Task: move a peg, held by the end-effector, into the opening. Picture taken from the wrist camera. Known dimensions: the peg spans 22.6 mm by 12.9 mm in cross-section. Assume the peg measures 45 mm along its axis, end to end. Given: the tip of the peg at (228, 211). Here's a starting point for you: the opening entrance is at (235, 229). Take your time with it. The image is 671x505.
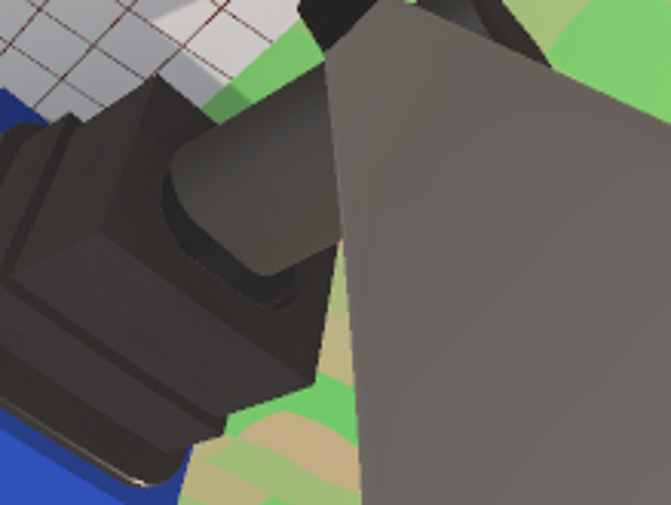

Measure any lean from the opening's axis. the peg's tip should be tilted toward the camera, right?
no

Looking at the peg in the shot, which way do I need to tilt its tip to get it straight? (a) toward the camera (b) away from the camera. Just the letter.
b

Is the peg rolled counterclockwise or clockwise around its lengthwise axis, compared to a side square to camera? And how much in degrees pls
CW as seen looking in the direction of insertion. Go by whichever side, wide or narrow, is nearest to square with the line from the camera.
34° counterclockwise

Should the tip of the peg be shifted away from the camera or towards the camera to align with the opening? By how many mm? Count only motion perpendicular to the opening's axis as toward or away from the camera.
2 mm away

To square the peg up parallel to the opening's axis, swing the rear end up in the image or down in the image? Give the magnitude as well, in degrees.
0°

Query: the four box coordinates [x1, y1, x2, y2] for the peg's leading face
[170, 145, 281, 275]

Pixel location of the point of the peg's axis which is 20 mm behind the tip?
(349, 144)

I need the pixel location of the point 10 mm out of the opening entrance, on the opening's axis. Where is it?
(289, 201)

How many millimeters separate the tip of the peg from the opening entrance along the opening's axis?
2 mm

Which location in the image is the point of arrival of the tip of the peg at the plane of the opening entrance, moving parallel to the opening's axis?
(216, 217)

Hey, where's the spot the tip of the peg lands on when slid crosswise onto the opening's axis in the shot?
(247, 223)
